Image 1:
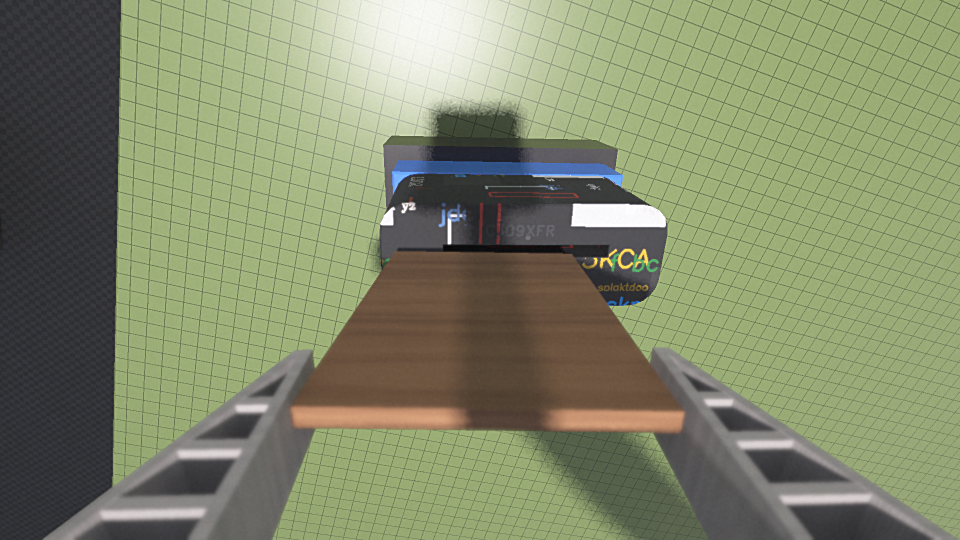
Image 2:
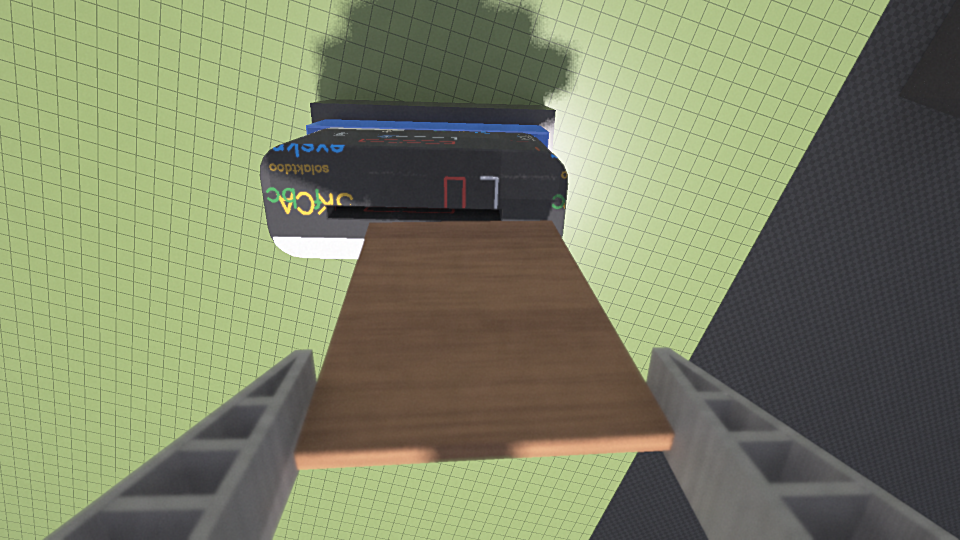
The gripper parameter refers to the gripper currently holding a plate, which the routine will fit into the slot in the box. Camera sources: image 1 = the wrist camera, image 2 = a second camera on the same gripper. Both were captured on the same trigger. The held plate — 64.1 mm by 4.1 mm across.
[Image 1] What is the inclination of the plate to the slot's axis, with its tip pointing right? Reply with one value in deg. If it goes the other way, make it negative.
2
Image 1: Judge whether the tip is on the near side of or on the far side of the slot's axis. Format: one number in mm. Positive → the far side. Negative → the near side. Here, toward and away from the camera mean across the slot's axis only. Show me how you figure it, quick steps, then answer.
Image 1: tip at (483,257), slot at (526,251)
Image 2: tip at (462,226), slot at (414,214)
Let g be the gap along the axis, d the offset away from image 1's camera, and s the offset to the right in image 1
s ≈ -16.3 mm
In image 1 it looks -4.5 mm out along the axis: 0.38 g + 0.92 d + 0.11 s = -4.5
In image 2 it looks -2.5 mm out along the axis: 0.3 g - 0.7 d + 0.65 s = -2.5
Solving: g = 10.2 mm, d = -7.2 mm
=> -7.2
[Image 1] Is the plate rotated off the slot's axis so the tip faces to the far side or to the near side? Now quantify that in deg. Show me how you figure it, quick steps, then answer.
If it were straight, the plate would be seen about 22° from end-on
It's seen about 16° from end-on
Its back end leans 22 - 16 = 6° to the near side, so its tip points to the far side
=> far side, 6 deg
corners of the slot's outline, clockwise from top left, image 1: (443,244), (609,245), (607,257), (443,256)
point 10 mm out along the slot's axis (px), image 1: (531,260)
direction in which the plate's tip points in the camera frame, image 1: [0.00, -0.30, 0.96]
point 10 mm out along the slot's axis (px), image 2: (411,221)
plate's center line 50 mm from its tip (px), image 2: (471,301)
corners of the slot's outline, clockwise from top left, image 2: (326,205), (502,209), (501,222), (327,218)
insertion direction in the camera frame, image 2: [-0.01, -0.39, 0.92]
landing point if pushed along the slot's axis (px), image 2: (462,218)
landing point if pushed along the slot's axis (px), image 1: (481,248)
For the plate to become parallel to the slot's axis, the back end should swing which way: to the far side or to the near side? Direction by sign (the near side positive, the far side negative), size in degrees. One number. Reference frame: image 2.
4
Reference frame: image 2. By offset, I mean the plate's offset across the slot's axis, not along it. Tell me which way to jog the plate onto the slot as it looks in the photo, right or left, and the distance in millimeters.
Left, 17.7 millimeters
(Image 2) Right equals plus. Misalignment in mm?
17.7 mm
